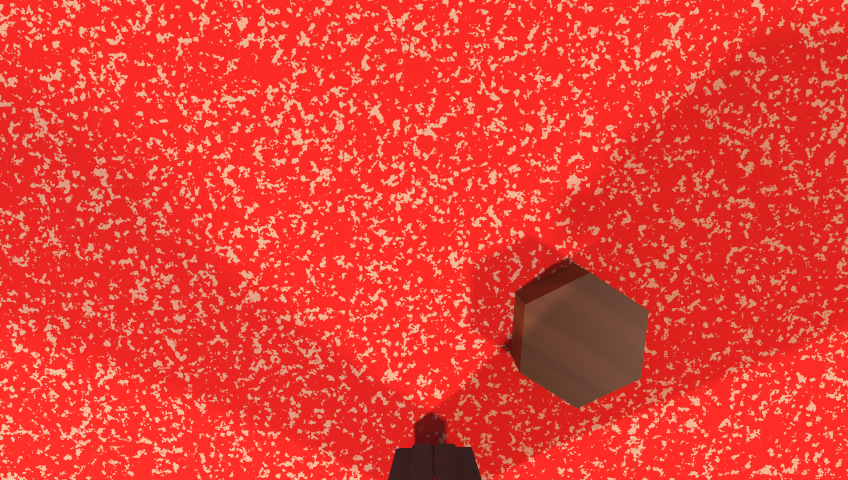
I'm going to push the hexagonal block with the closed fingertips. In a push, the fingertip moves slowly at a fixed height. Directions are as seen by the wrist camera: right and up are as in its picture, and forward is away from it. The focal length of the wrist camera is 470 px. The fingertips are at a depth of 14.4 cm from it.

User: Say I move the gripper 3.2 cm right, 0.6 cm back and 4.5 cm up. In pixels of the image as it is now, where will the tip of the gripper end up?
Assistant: (543, 336)

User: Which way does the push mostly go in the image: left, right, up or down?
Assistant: up

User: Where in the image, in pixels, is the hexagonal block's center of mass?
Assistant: (575, 333)

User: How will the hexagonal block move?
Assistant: It slides, and turns clockwise by about 25° (seen from above).
